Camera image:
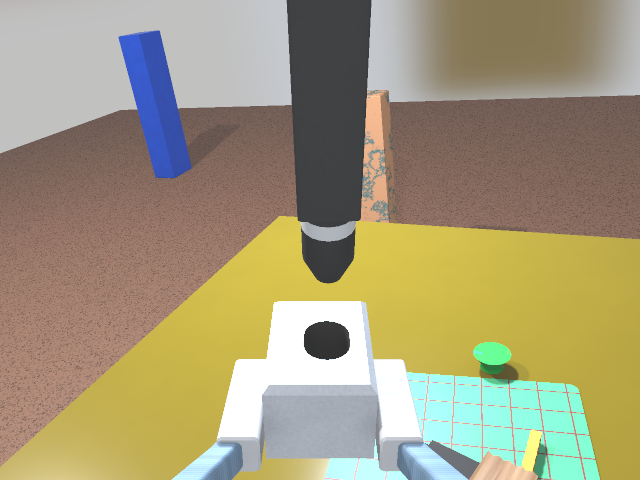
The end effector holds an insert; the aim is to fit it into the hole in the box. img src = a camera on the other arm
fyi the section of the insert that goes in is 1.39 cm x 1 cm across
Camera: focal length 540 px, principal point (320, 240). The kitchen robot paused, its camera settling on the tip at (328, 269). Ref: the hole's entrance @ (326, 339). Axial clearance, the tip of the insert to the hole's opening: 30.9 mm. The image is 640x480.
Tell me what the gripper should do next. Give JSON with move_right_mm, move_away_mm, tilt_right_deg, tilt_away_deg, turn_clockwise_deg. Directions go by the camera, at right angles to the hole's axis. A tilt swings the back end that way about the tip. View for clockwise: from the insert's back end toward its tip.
{"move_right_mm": -0.2, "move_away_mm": 16.6, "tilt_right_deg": 0, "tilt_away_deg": 13, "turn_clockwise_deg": 0}
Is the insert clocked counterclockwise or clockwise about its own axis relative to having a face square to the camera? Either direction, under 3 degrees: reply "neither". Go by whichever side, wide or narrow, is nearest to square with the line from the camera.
neither
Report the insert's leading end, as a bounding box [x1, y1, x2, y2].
[314, 256, 342, 283]
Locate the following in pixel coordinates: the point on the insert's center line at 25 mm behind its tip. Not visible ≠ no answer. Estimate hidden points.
(328, 164)
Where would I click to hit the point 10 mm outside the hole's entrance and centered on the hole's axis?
(327, 307)
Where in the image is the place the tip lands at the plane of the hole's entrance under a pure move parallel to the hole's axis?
(327, 385)
